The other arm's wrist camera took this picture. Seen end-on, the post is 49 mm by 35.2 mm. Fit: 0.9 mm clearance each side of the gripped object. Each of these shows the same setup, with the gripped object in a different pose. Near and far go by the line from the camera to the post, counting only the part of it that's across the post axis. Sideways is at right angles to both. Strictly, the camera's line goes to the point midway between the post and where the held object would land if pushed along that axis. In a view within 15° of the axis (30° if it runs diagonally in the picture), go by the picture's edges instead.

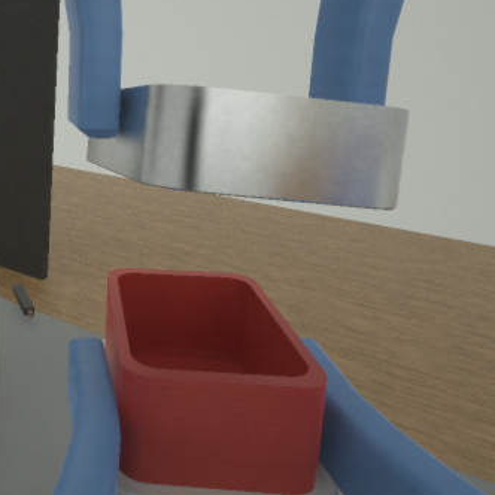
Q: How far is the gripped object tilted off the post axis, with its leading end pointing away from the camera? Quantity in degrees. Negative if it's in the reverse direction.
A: -8
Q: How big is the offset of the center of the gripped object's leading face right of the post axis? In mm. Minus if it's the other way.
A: 0.8
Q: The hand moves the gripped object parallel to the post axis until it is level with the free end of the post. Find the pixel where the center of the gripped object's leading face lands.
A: [201, 328]

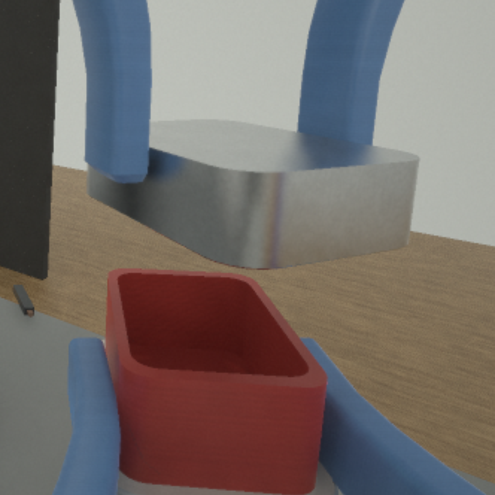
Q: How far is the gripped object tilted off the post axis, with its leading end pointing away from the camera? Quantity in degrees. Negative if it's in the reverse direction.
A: 0
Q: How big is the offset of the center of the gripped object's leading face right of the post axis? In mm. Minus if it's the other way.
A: 3.7
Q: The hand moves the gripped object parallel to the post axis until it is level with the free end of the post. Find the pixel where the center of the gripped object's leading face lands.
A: [216, 316]

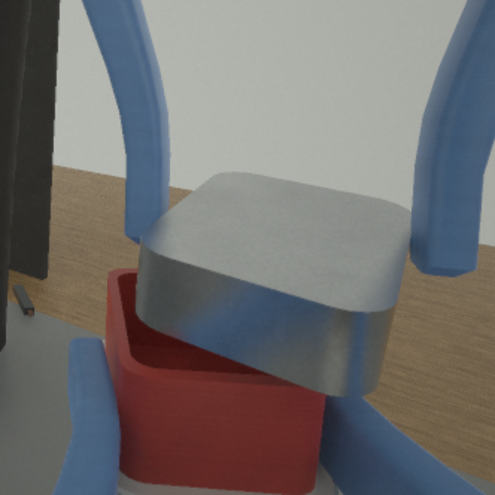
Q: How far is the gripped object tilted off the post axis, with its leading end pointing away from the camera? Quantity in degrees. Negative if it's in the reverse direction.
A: 6
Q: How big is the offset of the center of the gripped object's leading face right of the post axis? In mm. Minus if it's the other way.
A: 13.9
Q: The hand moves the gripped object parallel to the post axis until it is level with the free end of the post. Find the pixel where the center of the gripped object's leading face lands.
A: [270, 322]
